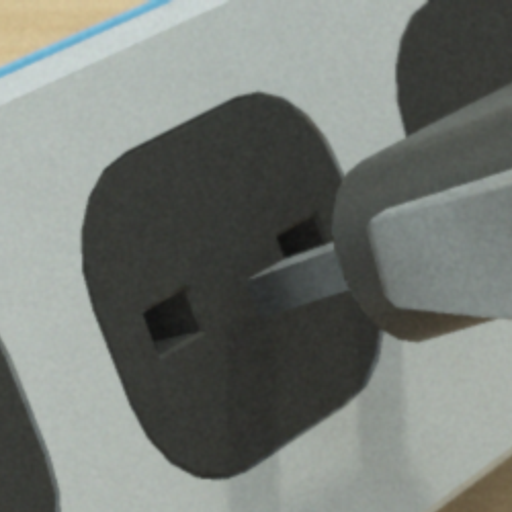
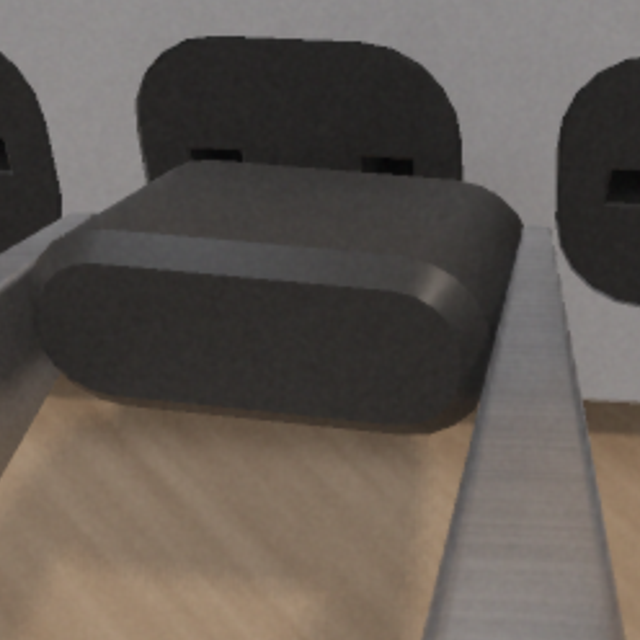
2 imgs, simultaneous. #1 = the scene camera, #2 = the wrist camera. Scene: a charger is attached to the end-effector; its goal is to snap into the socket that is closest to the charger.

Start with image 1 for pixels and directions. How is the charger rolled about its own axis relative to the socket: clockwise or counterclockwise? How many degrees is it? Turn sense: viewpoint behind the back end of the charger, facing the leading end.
clockwise, 1°
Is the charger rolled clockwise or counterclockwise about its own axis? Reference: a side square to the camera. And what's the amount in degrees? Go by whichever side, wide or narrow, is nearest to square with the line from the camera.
counterclockwise, 6°
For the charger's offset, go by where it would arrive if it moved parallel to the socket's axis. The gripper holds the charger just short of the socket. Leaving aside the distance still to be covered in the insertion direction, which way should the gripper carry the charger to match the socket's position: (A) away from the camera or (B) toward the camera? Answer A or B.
B
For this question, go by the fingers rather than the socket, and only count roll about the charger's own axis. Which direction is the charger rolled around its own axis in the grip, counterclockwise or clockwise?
clockwise
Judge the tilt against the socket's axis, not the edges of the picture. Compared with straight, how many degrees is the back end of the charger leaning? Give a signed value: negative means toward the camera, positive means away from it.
-3°
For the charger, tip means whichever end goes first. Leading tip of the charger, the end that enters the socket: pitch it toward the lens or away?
Toward the lens
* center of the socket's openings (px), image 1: (241, 282)
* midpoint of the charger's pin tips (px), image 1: (336, 253)
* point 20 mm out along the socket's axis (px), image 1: (401, 241)
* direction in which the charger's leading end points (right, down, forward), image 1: [-0.59, 0.14, 0.79]
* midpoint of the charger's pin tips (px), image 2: (385, 197)
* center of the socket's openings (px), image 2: (301, 171)
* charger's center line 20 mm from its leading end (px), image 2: (334, 250)
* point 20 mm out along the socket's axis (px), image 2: (248, 232)
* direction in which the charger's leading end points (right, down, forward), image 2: [0.13, -0.42, 0.90]
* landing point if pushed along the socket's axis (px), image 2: (390, 188)
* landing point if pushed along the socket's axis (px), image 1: (313, 259)
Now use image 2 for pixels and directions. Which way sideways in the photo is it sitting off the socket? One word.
right
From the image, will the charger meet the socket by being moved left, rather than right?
Yes
